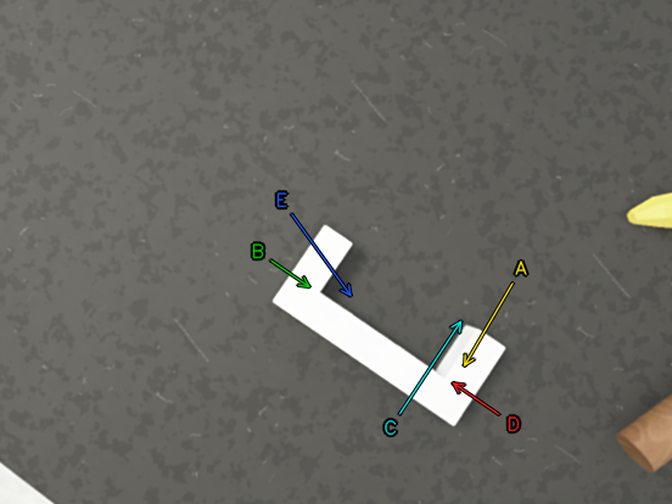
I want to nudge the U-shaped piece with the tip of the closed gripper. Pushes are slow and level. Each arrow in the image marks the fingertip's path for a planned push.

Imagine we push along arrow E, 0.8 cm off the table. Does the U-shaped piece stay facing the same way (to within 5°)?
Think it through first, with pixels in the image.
The push goes from (291, 214) to (350, 295).
In the image, it goes mostly down.
The center of mass is at (378, 333).
The push's line passes through the center of mass.
Pushing down, through the center of mass, slides it with almost no turn.
Answer: Yes
